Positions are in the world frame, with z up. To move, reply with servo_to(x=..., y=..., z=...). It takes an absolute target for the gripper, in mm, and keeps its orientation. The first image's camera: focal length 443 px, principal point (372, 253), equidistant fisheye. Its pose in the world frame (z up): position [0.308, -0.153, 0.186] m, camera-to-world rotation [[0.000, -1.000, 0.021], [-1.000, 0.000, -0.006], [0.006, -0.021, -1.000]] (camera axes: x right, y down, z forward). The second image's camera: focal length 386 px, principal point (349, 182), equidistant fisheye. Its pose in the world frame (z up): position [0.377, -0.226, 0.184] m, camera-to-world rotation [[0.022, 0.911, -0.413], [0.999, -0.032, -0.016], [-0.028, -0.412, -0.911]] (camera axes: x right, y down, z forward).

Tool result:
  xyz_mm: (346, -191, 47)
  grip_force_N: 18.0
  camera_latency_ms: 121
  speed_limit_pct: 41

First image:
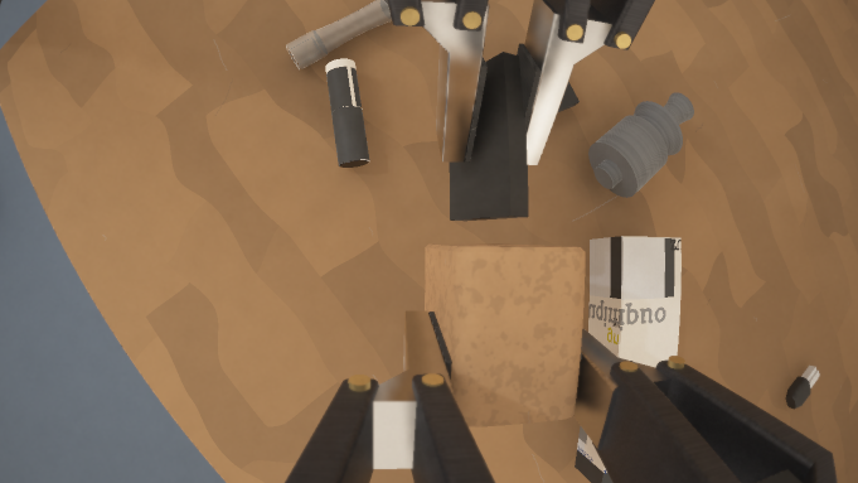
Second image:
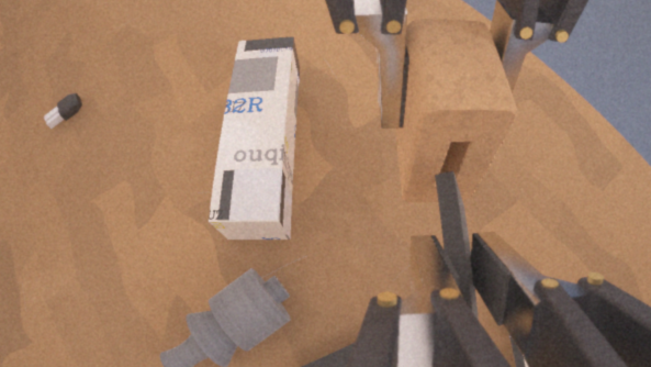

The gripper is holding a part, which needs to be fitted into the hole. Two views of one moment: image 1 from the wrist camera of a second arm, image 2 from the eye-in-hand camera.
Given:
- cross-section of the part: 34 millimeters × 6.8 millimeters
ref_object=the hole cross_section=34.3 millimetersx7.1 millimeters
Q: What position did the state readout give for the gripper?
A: (346, -191, 47)
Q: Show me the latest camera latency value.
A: 121 ms
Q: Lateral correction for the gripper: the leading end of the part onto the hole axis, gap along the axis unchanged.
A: servo_to(x=346, y=-191, z=52)
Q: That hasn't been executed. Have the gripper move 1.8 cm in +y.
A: servo_to(x=346, y=-173, z=47)
